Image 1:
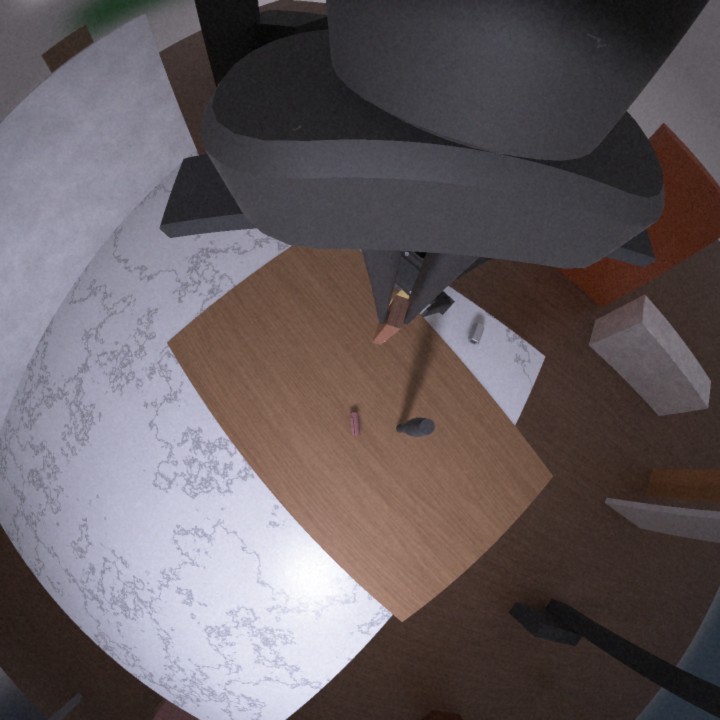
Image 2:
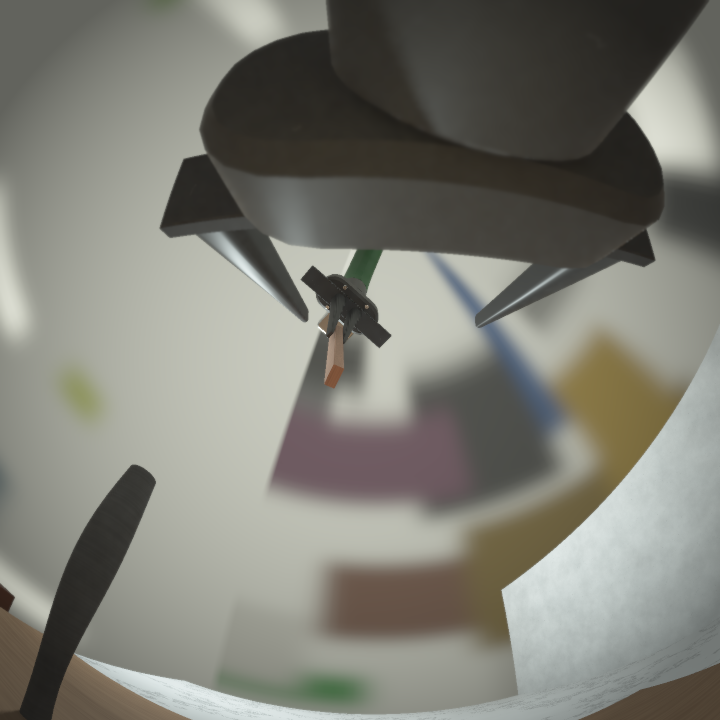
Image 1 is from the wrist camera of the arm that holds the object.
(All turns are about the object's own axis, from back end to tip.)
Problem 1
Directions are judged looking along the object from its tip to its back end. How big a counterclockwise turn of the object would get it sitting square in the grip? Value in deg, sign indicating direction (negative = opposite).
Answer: -16
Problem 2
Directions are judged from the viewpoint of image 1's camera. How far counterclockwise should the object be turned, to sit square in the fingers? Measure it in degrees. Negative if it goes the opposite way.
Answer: 16
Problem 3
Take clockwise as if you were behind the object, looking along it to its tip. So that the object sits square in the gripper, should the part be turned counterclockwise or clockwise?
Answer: counterclockwise
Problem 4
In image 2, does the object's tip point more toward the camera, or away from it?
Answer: toward
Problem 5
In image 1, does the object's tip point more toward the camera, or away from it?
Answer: away
